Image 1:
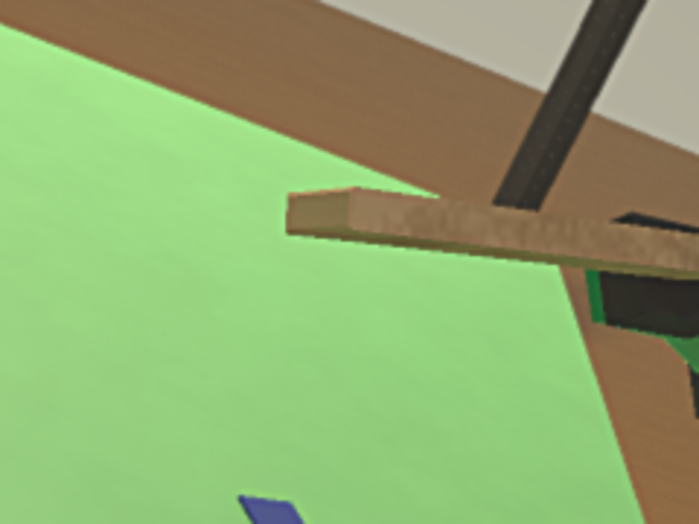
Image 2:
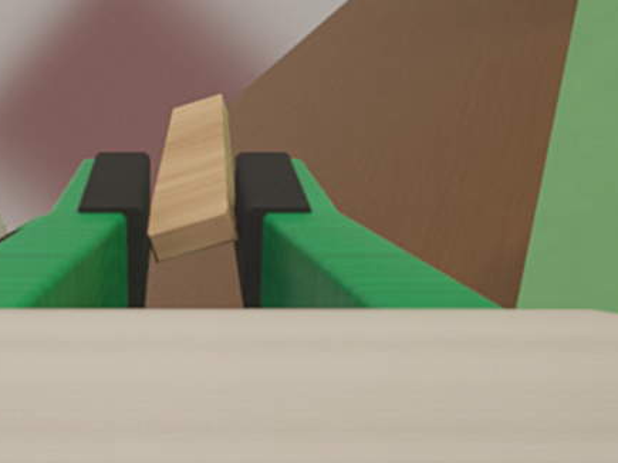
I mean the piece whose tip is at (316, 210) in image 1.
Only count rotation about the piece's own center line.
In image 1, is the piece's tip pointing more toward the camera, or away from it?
Toward
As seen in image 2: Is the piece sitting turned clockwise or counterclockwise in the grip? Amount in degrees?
18 degrees counterclockwise
